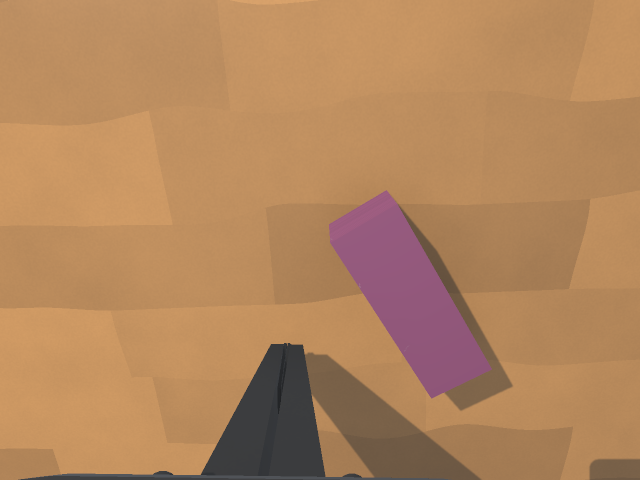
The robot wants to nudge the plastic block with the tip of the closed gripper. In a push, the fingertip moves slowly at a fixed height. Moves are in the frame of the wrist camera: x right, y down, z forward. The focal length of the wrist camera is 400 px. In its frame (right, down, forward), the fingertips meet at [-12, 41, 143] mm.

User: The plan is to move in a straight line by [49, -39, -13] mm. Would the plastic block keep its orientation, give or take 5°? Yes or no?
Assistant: No

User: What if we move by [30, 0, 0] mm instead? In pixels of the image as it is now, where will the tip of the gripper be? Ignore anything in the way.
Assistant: [371, 354]

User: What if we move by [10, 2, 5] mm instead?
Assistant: [315, 355]

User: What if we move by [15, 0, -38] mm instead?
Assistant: [332, 395]

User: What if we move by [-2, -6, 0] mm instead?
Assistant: [282, 338]

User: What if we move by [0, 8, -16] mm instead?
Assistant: [283, 395]
